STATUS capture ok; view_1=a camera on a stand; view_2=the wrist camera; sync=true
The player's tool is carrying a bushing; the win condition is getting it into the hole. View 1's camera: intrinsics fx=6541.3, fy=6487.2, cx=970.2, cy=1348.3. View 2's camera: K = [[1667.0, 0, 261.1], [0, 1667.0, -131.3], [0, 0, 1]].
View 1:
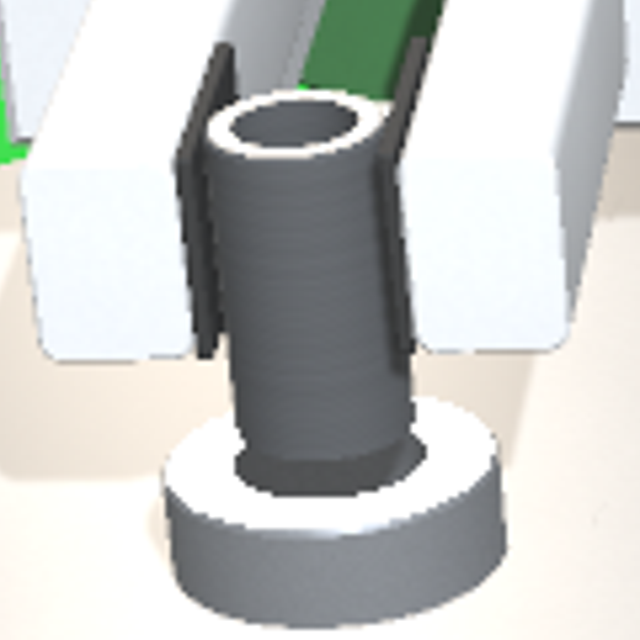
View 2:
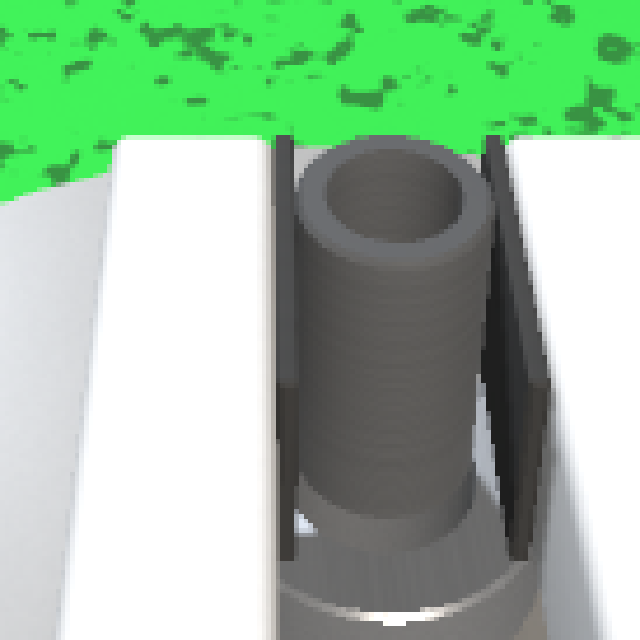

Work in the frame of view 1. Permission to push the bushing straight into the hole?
Yes. It's lined up and straight, so guide it straight in.
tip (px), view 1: (326, 422)
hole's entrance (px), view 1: (330, 458)
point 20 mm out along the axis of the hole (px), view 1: (302, 199)
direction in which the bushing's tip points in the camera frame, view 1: [0.04, 0.84, 0.54]
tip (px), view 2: (381, 442)
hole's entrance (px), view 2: (380, 470)
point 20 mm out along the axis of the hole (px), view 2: (391, 261)
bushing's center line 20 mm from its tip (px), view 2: (392, 228)
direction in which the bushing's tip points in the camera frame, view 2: [0.00, 0.87, 0.50]
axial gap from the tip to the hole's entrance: 2.9 mm
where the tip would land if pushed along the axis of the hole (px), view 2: (380, 470)
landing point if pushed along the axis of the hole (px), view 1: (330, 458)
